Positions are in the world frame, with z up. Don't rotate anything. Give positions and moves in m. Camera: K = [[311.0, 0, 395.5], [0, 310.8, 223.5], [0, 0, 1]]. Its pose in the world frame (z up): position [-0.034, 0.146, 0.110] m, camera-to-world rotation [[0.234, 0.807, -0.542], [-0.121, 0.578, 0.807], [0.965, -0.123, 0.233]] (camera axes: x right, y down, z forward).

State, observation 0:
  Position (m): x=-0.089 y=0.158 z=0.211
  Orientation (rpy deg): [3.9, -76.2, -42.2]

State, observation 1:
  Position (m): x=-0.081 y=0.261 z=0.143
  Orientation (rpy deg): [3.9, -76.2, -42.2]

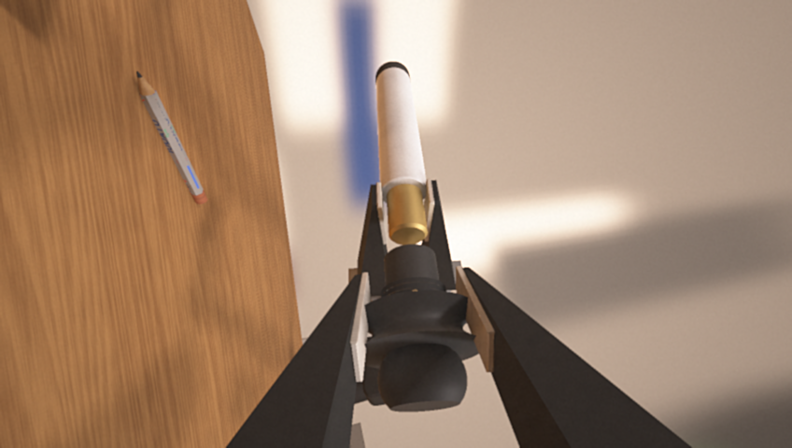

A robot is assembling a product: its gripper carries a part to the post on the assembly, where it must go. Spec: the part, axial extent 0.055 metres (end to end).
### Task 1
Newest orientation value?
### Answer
[3.9, -76.2, -42.2]

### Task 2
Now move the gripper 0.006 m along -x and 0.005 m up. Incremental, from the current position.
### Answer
x=-0.006 y=0.000 z=0.005

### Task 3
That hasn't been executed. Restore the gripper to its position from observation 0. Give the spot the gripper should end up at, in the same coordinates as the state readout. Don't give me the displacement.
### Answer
x=-0.089 y=0.158 z=0.211

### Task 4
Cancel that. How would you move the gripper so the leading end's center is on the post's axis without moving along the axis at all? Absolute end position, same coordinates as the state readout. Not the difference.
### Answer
x=-0.081 y=0.258 z=0.143
